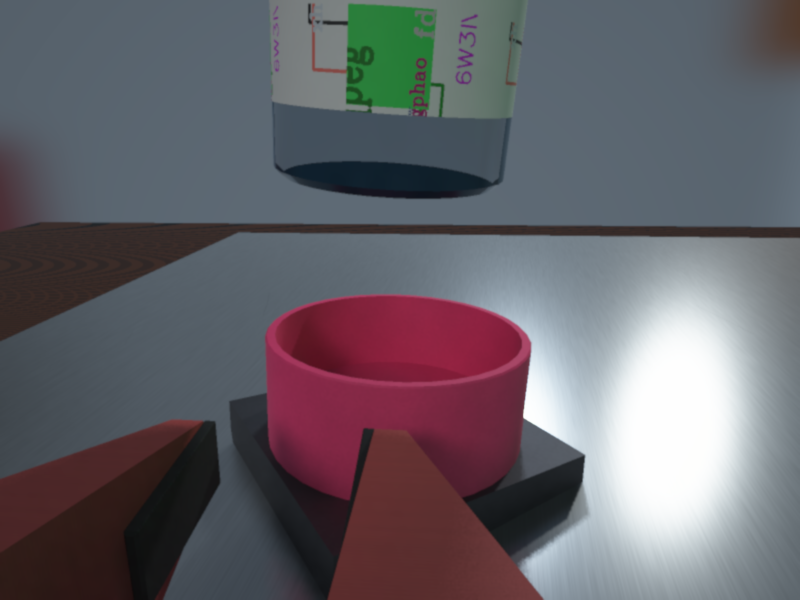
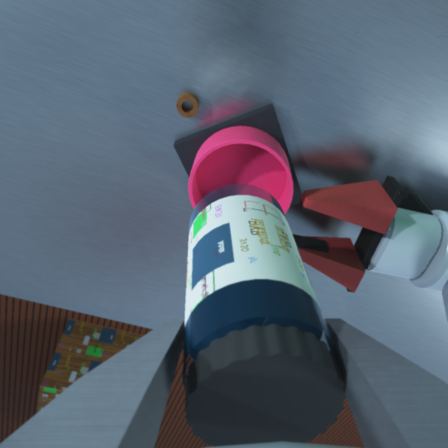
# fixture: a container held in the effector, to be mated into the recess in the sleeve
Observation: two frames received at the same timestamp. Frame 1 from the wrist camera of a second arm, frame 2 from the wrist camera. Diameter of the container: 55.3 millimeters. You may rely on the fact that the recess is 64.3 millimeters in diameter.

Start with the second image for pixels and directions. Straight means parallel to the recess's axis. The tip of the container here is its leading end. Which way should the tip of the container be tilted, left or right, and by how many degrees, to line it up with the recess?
Right, 5.6 degrees
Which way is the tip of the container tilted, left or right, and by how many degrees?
Left, 5.6 degrees
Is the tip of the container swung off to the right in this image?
No.
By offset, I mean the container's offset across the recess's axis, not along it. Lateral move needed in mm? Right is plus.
1.2 mm
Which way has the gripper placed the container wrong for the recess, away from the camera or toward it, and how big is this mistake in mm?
Away from the camera, 3.8 mm.
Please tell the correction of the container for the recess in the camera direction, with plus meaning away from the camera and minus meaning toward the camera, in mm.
-3.8 mm
